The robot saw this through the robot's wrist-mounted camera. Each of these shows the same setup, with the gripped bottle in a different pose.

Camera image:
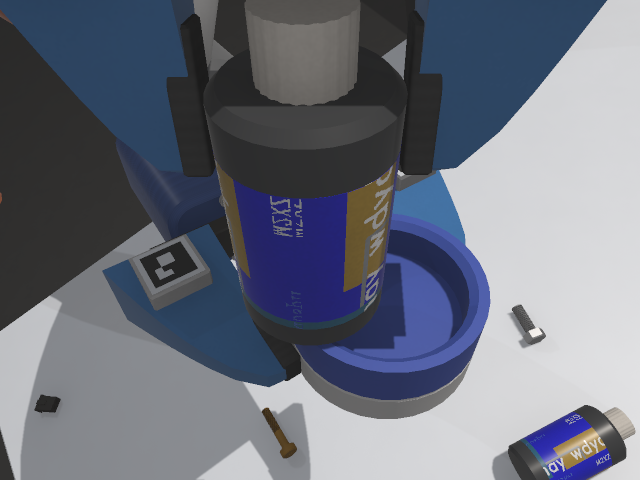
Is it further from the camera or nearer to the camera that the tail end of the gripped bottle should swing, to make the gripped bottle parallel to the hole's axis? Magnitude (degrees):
Further, 1°

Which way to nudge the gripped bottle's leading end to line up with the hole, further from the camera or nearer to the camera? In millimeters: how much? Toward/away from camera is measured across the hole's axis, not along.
Further, 4 mm

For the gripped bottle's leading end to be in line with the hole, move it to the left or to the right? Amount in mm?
Right, 18 mm

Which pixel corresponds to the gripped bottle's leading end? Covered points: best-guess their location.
(312, 290)

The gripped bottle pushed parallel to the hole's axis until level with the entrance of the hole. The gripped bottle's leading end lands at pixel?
(312, 291)

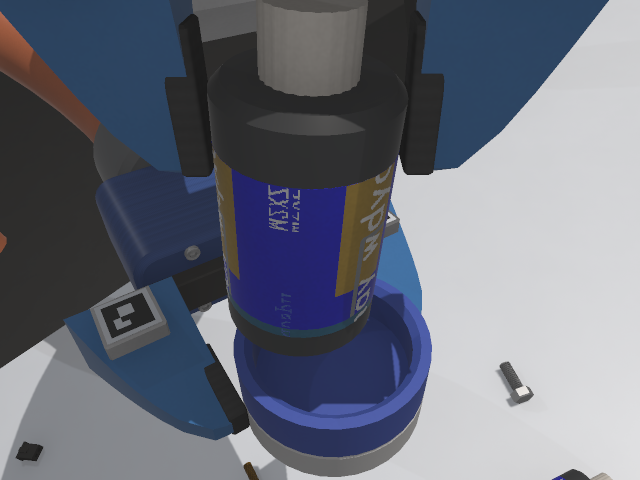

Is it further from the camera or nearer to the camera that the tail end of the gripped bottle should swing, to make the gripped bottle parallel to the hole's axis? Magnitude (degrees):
Further, 1°

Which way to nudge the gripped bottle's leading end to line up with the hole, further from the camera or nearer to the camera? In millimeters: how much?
0 mm

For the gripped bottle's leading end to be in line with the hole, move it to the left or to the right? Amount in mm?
Right, 8 mm

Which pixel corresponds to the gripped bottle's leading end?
(300, 303)

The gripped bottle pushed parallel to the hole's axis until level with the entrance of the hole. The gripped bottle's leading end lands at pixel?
(302, 337)

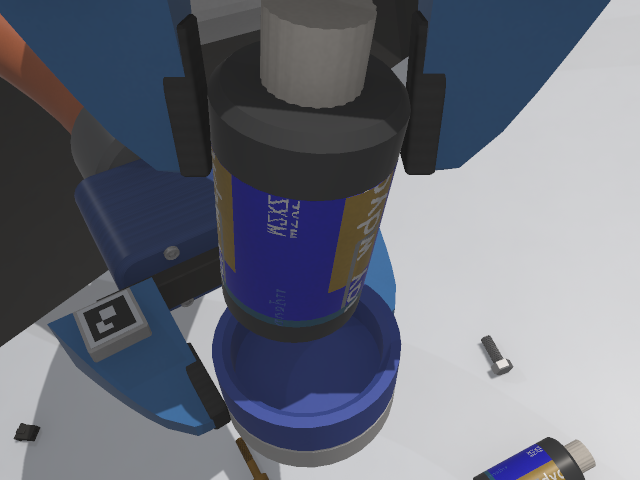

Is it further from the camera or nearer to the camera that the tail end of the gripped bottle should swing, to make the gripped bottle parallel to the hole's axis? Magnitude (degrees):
Further, 4°

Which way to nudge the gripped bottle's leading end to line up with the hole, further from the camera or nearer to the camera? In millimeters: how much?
Nearer, 3 mm

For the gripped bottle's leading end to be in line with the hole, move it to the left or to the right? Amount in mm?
Right, 3 mm

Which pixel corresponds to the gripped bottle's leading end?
(291, 287)

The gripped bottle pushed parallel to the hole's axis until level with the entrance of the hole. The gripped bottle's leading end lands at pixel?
(295, 330)

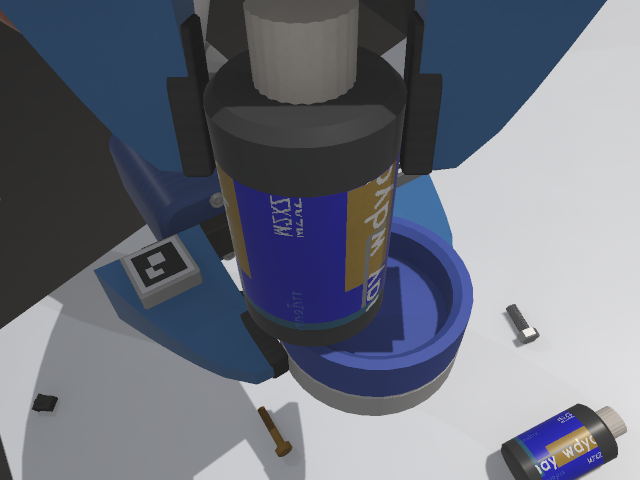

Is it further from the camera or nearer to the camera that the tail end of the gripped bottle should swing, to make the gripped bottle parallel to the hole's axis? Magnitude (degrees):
0°

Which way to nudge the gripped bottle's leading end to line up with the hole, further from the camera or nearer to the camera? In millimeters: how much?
Further, 6 mm

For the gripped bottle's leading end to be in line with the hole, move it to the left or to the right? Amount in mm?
Right, 14 mm

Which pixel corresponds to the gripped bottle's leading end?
(314, 291)

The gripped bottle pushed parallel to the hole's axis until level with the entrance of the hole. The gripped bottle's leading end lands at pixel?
(314, 296)

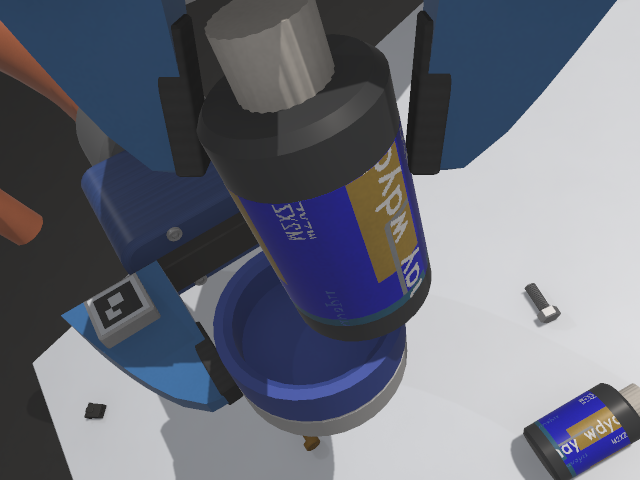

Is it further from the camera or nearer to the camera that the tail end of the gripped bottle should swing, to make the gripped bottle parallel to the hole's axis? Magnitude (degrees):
Nearer, 2°

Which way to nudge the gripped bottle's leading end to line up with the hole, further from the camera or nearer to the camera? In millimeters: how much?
Further, 4 mm

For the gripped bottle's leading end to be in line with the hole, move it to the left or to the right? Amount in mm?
Left, 15 mm

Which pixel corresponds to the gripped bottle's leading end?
(362, 284)

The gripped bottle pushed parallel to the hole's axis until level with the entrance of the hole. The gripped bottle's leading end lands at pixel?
(365, 304)

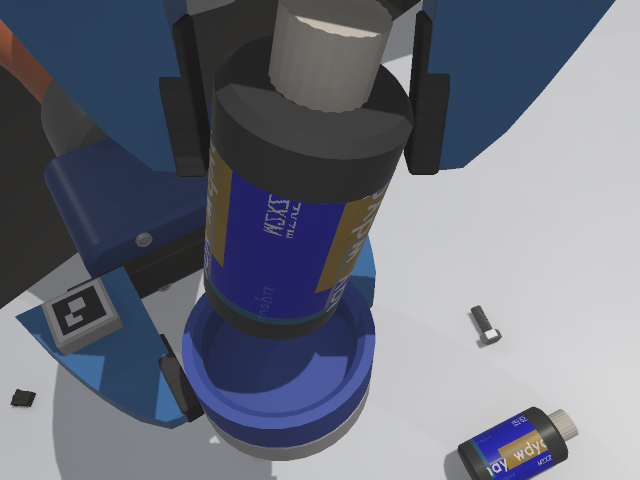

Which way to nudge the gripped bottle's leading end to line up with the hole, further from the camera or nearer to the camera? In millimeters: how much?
Nearer, 5 mm

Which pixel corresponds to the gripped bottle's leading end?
(273, 283)

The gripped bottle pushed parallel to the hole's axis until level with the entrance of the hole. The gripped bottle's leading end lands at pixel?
(277, 315)

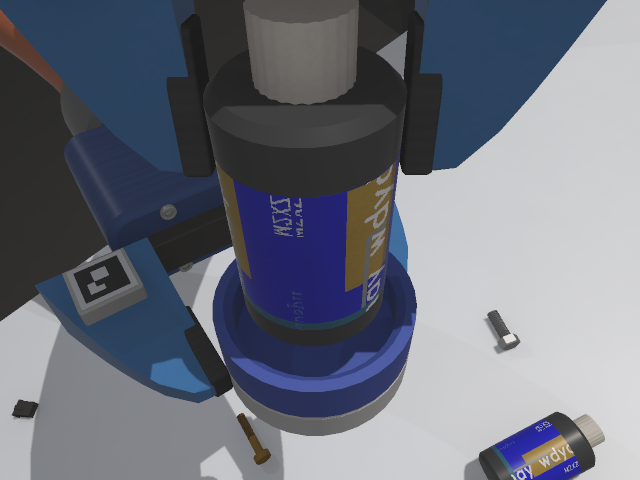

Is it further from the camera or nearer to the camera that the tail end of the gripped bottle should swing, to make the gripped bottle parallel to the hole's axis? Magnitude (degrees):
0°

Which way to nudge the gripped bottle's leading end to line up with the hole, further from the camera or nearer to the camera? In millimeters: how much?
0 mm

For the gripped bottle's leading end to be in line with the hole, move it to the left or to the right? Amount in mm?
0 mm

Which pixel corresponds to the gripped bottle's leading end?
(314, 291)

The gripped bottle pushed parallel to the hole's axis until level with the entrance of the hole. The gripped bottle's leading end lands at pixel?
(314, 297)
